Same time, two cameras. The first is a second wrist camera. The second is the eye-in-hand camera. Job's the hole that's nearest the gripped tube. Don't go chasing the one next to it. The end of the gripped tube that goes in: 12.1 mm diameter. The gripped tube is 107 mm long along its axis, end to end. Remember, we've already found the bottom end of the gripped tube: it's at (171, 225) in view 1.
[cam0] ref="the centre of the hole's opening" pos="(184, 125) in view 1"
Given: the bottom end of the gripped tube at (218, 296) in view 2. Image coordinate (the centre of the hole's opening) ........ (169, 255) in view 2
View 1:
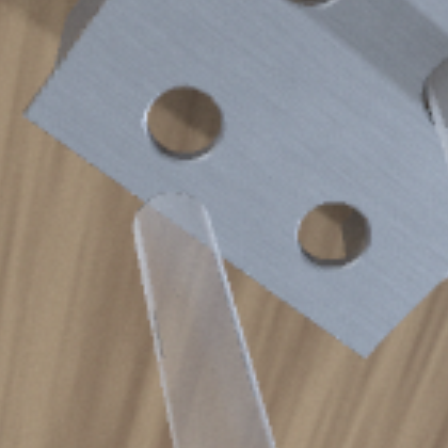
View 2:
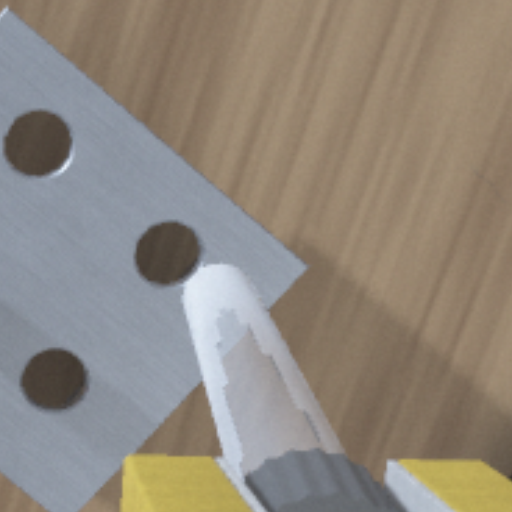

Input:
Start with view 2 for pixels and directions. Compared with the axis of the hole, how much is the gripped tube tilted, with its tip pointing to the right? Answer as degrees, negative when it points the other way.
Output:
+7
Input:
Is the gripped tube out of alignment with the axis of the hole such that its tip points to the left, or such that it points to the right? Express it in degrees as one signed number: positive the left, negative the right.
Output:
-7
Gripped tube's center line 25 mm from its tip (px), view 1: (189, 302)
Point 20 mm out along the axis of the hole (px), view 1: (181, 172)
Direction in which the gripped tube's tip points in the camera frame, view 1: [-0.15, -0.61, 0.78]
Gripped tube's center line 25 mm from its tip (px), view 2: (233, 334)
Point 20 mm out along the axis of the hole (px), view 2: (188, 275)
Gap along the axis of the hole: 38.8 mm
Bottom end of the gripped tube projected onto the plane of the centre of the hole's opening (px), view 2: (175, 254)
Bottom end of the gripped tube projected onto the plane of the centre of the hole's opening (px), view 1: (176, 126)
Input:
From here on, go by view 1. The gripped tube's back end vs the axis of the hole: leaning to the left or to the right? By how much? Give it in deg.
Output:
7° right
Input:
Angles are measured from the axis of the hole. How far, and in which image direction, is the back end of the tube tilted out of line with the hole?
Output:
7° to the right
